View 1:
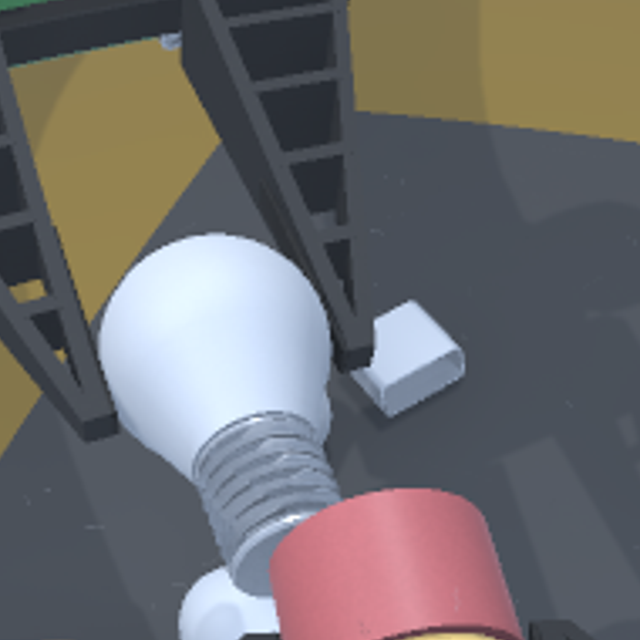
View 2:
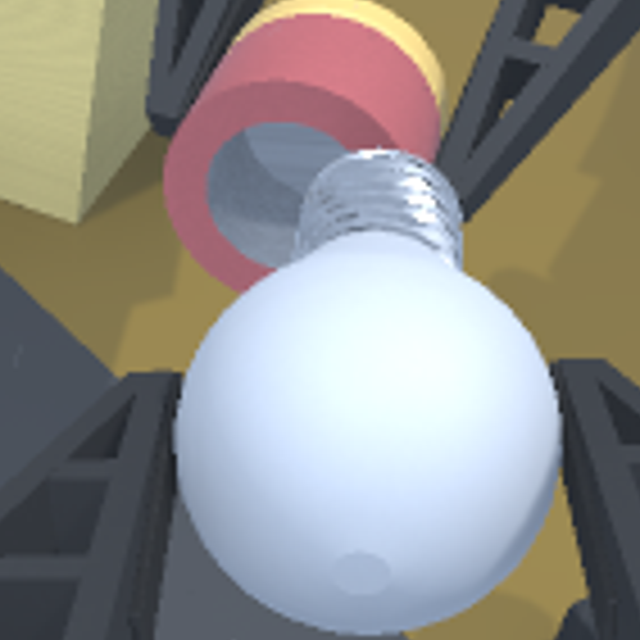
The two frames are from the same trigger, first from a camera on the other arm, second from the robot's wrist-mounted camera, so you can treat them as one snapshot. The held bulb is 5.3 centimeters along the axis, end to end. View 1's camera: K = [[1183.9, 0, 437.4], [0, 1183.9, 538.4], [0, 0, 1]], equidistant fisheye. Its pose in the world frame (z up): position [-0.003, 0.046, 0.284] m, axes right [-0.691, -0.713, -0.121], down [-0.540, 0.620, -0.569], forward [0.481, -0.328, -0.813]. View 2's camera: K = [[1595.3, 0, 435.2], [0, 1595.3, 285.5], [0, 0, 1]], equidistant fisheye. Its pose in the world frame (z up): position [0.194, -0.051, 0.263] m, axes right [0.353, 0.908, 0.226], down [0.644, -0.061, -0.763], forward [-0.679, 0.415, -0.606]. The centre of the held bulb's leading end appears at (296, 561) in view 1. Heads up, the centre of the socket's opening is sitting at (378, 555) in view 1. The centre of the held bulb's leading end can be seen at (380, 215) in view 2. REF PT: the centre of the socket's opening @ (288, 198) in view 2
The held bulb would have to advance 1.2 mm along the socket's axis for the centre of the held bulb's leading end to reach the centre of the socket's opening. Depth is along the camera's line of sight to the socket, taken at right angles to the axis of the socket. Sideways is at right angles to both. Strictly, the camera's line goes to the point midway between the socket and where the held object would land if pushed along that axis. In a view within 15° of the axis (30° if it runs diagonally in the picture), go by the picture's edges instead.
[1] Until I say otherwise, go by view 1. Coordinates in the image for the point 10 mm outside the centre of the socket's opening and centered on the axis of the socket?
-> (361, 489)
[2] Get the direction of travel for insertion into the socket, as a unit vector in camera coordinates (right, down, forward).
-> [0.24, 0.82, -0.52]
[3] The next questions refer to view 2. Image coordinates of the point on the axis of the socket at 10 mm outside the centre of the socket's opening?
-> (266, 246)
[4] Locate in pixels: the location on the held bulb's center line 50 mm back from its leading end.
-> (362, 547)
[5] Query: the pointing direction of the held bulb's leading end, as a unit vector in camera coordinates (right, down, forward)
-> [0.00, -0.55, 0.83]
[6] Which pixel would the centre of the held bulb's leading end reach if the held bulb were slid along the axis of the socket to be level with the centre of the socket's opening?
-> (382, 210)
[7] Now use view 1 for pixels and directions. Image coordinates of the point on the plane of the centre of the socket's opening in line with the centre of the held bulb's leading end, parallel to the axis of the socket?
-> (297, 569)
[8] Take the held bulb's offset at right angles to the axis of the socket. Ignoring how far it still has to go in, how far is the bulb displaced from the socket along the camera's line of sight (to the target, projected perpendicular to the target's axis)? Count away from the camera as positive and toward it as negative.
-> -1.3 mm
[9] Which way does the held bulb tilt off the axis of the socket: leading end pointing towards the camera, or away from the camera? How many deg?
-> 0°
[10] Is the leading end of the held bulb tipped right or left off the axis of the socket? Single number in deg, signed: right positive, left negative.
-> 8
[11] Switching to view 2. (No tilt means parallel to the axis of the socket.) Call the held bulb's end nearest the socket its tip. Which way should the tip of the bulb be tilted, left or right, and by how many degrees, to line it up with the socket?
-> Right, 8 degrees
